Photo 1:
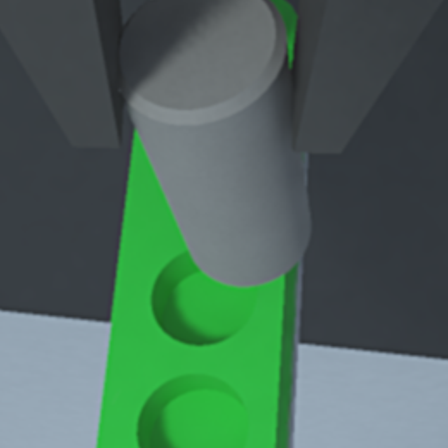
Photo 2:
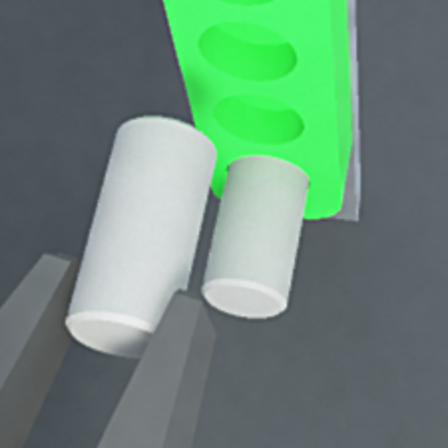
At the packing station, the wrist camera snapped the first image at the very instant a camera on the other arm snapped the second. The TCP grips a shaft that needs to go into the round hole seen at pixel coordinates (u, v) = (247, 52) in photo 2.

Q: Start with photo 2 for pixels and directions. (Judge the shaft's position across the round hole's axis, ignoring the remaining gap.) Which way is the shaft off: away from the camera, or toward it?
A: away

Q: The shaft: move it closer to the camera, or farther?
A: Closer

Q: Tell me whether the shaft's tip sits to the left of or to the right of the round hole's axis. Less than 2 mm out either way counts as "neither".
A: Left

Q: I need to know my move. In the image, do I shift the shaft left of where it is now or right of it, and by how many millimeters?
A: Right of it, 13 mm

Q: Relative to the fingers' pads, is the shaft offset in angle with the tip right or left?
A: Left

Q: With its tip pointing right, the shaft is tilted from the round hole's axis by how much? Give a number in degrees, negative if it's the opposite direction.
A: 0
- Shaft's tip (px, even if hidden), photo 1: (249, 233)
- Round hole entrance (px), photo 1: (203, 295)
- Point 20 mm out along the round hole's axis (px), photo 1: (182, 249)
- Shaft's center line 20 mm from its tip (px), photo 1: (231, 168)
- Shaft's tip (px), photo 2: (168, 140)
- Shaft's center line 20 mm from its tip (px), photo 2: (147, 222)
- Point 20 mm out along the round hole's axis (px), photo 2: (231, 127)
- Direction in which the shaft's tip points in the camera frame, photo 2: [0.14, -0.88, 0.46]
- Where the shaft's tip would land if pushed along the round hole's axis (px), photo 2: (191, 47)
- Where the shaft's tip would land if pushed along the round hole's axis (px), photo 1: (266, 293)
